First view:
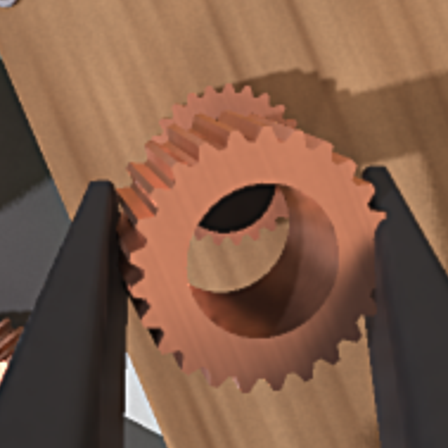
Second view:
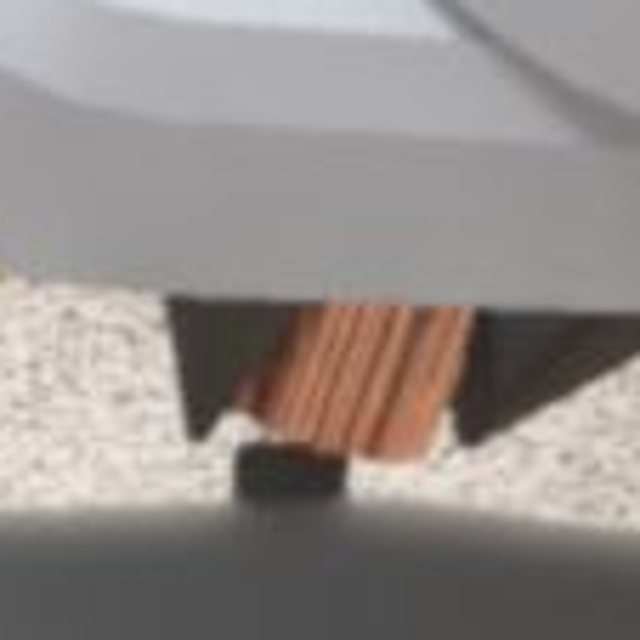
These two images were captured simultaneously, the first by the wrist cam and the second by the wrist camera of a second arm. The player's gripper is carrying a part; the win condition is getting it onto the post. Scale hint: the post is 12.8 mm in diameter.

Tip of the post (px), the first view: (224, 181)
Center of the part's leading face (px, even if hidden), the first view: (224, 225)
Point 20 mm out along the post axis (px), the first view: (222, 192)
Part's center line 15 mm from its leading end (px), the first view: (254, 252)
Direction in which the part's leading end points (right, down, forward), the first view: [-0.27, -0.09, 0.96]
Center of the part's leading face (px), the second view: (307, 410)
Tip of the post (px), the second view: (292, 452)
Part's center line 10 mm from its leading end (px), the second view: (338, 324)
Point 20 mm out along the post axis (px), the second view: (309, 273)
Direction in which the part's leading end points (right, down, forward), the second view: [-0.33, 0.91, 0.25]
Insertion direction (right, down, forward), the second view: [-0.10, 0.97, 0.23]
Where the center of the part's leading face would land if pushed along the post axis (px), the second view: (302, 464)
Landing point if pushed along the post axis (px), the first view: (224, 220)
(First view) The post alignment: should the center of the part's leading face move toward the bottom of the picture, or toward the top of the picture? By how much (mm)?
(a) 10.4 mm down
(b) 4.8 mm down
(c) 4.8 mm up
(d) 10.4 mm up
c
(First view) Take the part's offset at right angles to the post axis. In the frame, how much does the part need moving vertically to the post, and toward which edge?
4.8 mm, toward the top edge
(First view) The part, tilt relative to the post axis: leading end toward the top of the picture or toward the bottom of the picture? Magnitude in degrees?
Up, 5°
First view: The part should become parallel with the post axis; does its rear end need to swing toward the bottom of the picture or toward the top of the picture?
Up
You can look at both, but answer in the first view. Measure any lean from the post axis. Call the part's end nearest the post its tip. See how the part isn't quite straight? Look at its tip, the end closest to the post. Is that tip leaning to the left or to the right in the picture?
Left
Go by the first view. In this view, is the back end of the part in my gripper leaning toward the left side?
No
